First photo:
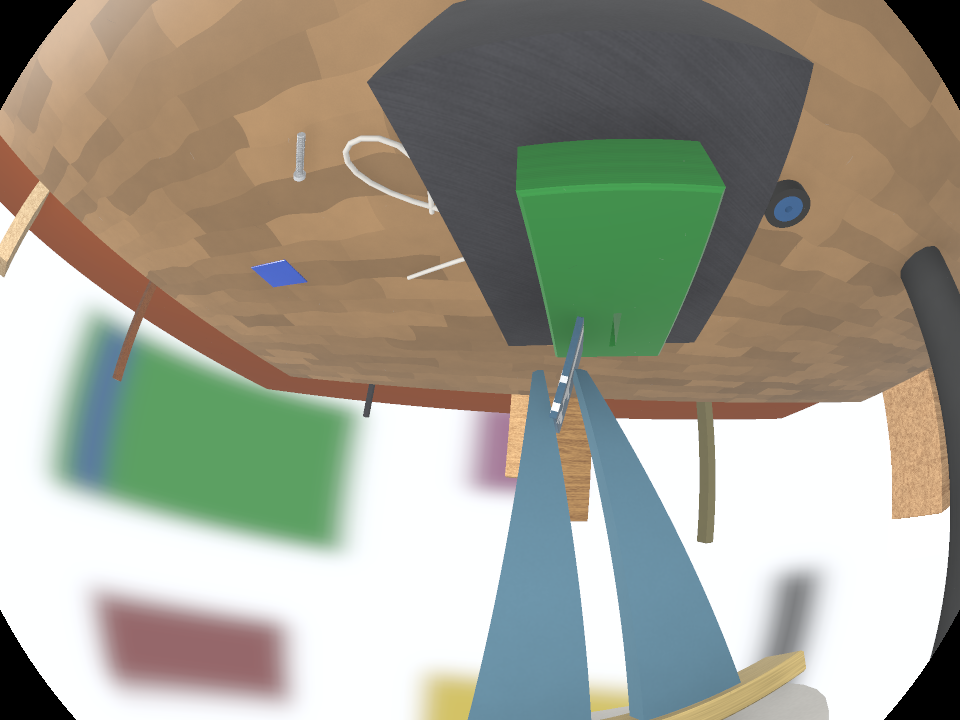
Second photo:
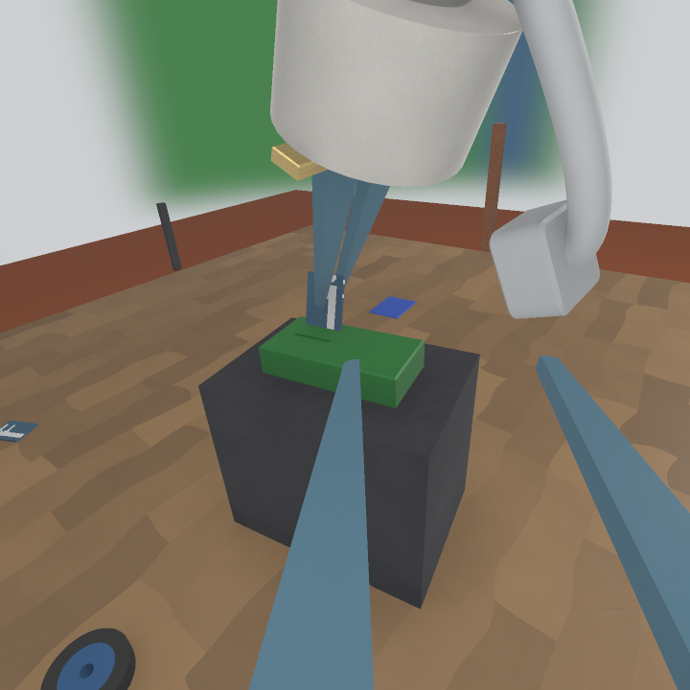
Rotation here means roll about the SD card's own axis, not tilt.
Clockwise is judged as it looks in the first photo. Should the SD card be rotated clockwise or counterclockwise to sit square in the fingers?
Clockwise
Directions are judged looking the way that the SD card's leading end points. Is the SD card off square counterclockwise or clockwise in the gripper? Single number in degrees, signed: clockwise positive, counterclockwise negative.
-15
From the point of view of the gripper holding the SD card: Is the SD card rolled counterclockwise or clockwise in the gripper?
Counterclockwise
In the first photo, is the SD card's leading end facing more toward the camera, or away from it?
Away
